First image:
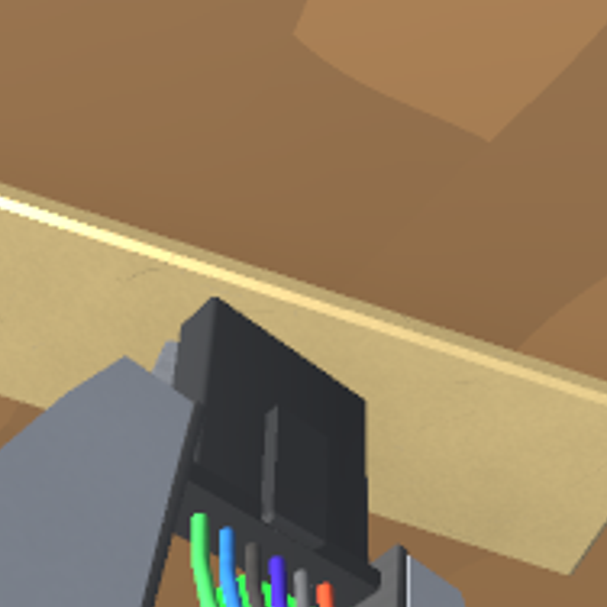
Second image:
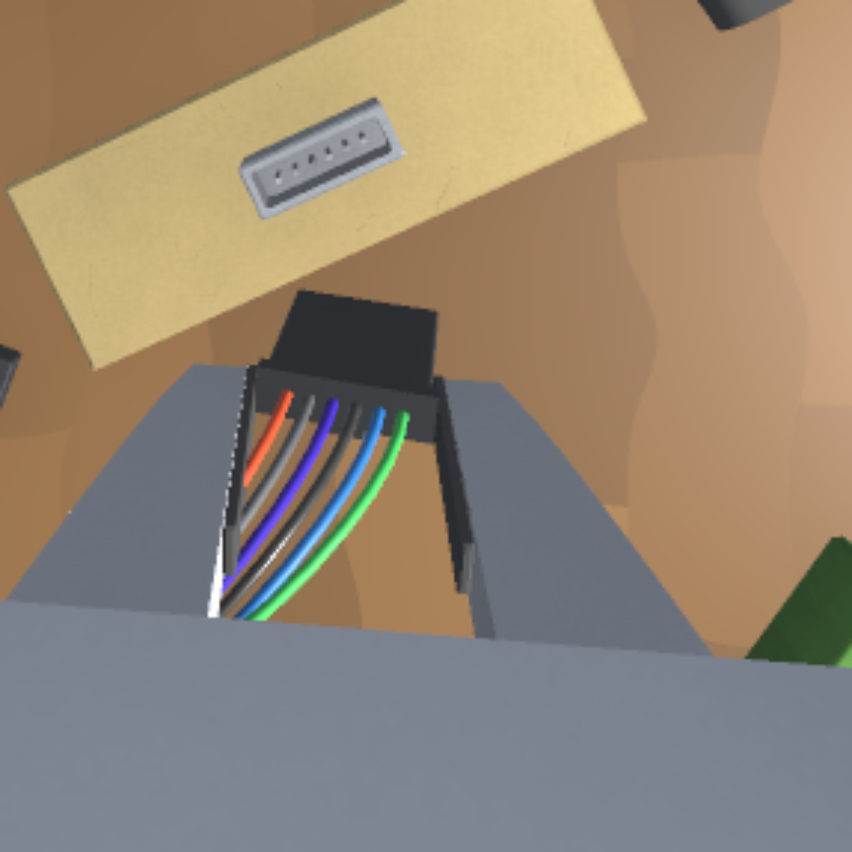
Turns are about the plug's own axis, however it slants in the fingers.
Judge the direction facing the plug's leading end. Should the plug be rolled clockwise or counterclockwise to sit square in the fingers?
clockwise

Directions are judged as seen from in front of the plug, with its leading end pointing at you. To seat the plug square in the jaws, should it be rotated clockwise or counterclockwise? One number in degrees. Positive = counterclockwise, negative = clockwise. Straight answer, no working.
-2

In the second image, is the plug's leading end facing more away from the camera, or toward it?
away

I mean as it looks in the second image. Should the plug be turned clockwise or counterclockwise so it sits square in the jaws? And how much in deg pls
2° counterclockwise
